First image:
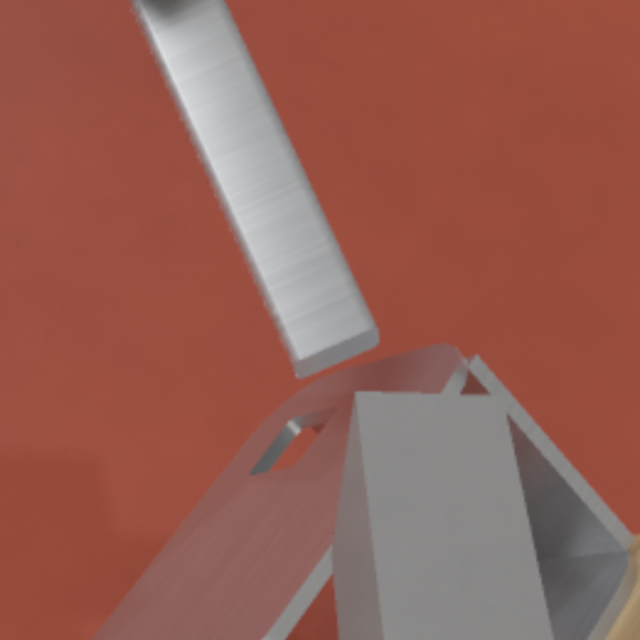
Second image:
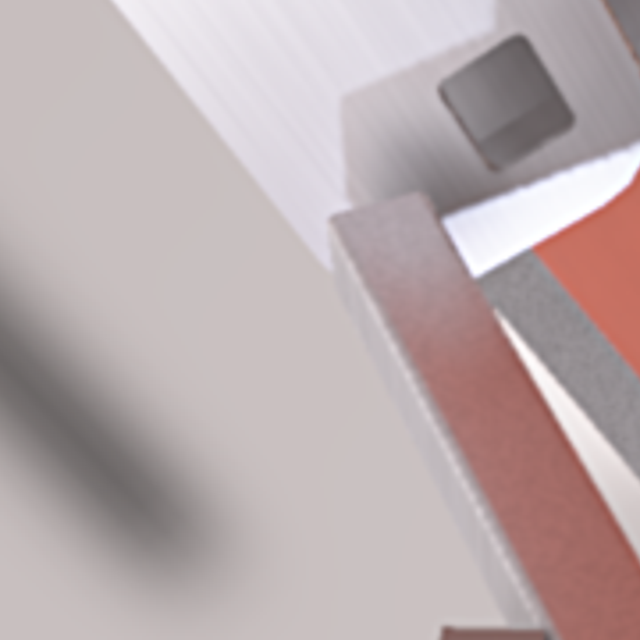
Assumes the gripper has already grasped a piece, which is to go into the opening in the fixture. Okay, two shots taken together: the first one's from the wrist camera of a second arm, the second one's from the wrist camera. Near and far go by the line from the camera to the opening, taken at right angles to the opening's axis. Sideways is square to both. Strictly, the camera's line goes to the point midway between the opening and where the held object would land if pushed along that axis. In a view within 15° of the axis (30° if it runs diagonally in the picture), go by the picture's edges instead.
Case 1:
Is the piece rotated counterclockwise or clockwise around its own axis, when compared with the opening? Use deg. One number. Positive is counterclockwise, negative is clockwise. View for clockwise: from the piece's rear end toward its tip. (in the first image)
-32
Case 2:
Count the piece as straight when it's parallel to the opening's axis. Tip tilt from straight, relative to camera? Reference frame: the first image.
29° toward the camera.
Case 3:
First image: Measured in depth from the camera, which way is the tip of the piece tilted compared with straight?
Toward the camera
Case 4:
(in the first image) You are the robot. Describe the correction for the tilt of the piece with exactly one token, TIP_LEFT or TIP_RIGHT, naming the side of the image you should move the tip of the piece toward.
TIP_RIGHT
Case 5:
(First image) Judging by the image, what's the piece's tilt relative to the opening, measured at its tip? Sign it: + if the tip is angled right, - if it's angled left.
-17°
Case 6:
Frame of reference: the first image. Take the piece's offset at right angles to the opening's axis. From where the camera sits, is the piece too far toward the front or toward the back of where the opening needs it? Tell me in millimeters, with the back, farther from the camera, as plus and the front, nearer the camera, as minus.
-16.8 mm
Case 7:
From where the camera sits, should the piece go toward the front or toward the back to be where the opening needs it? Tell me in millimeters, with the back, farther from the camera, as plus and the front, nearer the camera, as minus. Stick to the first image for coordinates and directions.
+16.8 mm
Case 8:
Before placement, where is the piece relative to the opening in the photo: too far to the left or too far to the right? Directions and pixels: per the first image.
It's too far to the right.
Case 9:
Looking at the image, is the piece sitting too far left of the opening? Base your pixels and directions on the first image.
No
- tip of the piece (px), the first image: (336, 353)
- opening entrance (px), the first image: (292, 441)
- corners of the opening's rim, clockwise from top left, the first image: (291, 417), (340, 405), (294, 466), (246, 476)
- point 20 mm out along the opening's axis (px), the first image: (216, 357)
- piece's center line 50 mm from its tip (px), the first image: (214, 85)
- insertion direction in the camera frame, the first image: [0.66, 0.72, 0.21]
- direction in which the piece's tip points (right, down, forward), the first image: [0.37, 0.89, -0.26]
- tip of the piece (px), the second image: (381, 244)
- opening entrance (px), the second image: (507, 105)
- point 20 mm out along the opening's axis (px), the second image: (492, 162)
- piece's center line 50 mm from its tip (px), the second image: (531, 519)
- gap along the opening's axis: 11.8 mm
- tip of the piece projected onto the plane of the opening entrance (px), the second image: (394, 208)
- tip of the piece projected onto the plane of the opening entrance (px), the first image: (383, 406)
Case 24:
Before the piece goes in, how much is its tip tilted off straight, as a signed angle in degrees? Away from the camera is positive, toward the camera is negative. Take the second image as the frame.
-7°
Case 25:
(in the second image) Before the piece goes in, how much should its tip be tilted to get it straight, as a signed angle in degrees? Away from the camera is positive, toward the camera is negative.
+7°
